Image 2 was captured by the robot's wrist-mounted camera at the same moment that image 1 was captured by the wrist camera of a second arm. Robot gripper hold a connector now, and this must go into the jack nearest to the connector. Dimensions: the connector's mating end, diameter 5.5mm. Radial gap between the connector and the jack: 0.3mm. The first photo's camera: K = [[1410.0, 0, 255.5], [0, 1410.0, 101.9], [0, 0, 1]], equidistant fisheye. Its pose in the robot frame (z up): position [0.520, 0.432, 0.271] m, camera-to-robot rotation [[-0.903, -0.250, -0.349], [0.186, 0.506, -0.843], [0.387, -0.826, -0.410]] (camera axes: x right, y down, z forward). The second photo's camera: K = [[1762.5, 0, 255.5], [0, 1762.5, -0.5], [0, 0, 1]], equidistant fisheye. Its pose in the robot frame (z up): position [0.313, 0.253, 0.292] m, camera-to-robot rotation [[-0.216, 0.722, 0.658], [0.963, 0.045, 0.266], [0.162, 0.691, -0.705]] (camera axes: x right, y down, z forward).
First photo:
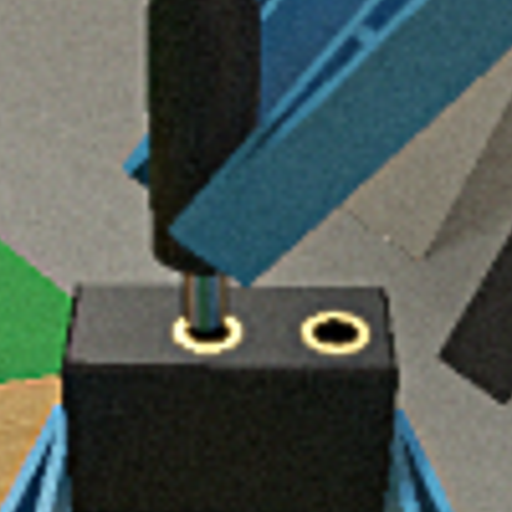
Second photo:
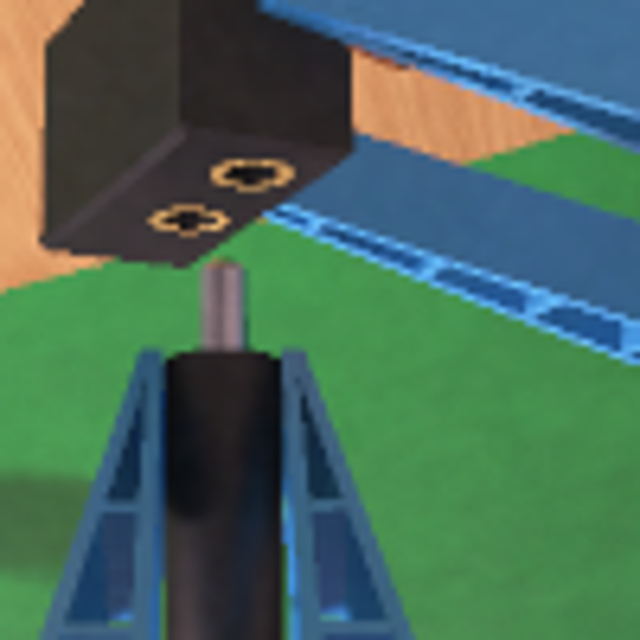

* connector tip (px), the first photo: [204, 321]
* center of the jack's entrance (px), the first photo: [207, 331]
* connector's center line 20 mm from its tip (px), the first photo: [203, 179]
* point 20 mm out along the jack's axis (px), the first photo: [208, 195]
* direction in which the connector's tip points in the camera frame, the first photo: [-0.01, 0.89, 0.46]
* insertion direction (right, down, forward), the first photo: [-0.02, 0.89, 0.46]
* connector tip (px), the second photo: [222, 264]
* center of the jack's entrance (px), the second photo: [189, 220]
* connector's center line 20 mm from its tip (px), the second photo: [223, 444]
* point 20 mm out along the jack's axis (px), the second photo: [189, 399]
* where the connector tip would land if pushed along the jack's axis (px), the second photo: [222, 225]
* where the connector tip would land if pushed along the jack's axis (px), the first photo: [204, 350]

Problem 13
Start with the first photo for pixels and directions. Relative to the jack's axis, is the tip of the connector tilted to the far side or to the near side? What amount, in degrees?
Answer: 0°

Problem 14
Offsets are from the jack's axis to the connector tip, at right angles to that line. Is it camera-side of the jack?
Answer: Yes.

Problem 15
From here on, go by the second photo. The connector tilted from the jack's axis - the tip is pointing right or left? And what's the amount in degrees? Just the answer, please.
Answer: 0°
